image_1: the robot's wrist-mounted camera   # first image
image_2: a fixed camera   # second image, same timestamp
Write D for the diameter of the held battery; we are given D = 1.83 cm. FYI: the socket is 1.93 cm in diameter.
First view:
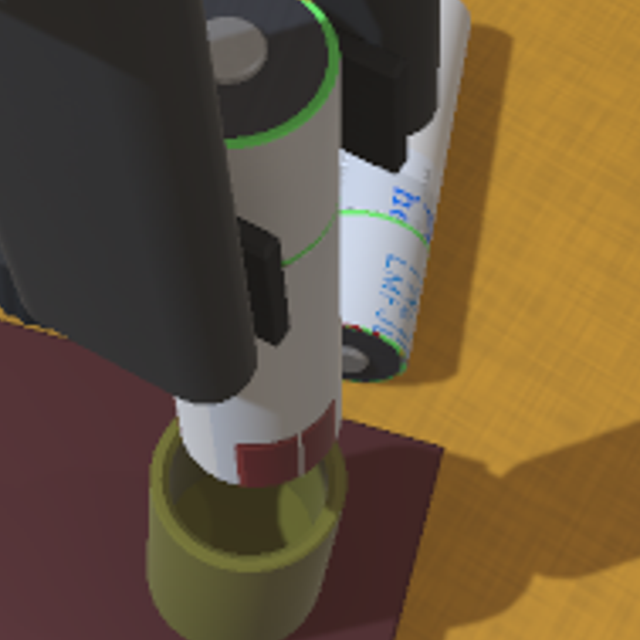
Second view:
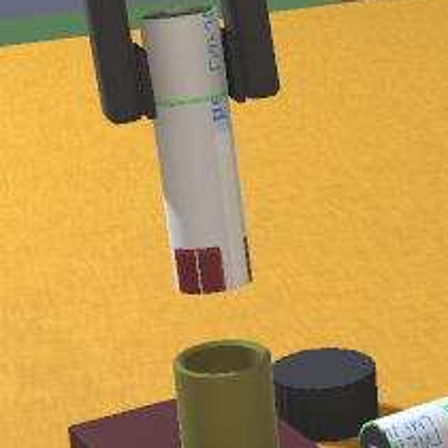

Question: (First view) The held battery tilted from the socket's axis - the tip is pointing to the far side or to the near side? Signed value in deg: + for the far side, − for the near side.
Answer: -1

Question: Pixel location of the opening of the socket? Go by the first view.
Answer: (249, 476)

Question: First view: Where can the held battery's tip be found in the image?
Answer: (260, 413)

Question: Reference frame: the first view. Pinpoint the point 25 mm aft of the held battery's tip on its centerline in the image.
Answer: (249, 301)

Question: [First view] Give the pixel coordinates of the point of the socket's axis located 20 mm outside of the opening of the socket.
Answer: (260, 407)

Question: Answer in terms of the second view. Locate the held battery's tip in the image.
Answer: (214, 285)

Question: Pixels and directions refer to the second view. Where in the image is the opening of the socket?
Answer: (221, 357)

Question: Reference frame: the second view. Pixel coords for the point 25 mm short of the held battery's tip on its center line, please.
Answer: (200, 182)

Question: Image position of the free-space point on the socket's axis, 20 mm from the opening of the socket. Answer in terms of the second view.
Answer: (213, 279)

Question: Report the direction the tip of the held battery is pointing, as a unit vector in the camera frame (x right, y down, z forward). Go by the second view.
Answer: [0.14, 0.96, 0.23]

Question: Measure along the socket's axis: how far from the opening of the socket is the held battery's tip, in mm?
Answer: 19 mm

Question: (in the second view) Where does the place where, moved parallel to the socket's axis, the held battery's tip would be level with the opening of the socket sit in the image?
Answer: (221, 357)

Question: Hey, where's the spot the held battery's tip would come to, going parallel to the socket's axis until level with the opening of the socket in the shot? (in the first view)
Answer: (250, 477)
